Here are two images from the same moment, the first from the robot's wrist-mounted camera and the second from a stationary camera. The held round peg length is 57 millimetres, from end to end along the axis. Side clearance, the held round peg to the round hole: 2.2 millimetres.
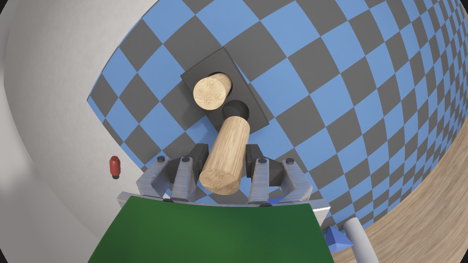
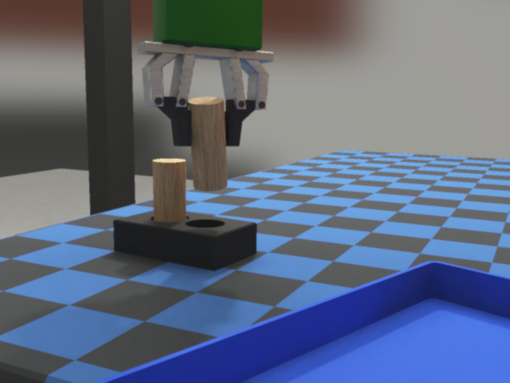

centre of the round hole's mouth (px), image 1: [235, 113]
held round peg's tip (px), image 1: [236, 128]
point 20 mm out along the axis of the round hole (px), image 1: [234, 120]
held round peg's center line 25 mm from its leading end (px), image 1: [230, 147]
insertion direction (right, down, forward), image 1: [0.06, -0.40, 0.92]
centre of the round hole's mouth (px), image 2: [205, 223]
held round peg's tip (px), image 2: [210, 185]
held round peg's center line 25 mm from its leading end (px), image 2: [208, 149]
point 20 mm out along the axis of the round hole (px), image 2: [205, 194]
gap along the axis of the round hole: 26.7 mm
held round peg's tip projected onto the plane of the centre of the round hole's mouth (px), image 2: [210, 224]
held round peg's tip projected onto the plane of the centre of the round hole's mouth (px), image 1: [237, 117]
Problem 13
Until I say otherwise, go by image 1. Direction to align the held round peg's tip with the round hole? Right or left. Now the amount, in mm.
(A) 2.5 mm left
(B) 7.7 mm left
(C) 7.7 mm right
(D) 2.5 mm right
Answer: A
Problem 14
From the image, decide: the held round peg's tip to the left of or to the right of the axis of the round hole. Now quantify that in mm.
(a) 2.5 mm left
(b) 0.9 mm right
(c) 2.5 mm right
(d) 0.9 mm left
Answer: c
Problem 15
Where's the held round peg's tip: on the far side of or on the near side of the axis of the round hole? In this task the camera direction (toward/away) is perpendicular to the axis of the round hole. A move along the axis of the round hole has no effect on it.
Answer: far side
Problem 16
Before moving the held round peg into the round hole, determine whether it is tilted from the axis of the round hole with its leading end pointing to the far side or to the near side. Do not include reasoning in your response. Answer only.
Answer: near side
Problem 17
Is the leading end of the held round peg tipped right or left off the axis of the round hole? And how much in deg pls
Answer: 6° right
